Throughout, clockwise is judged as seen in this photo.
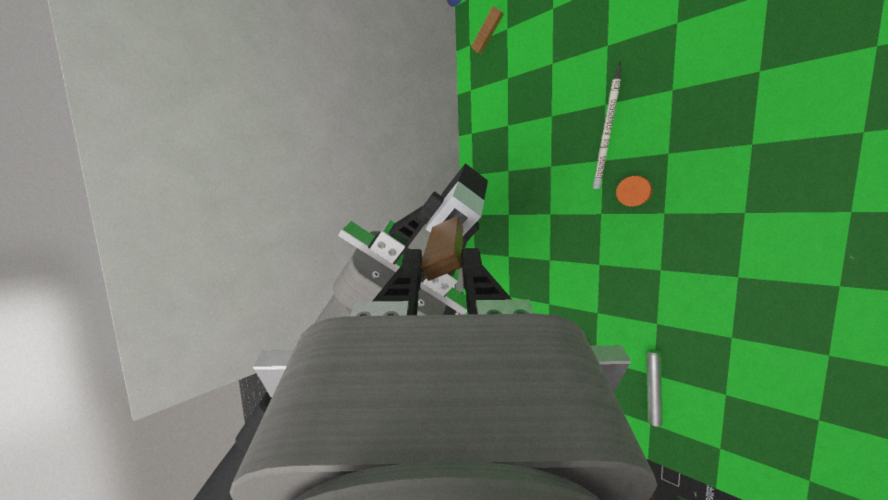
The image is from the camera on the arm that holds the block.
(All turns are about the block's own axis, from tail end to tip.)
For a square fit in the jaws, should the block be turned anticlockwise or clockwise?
clockwise

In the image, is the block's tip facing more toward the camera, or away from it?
away
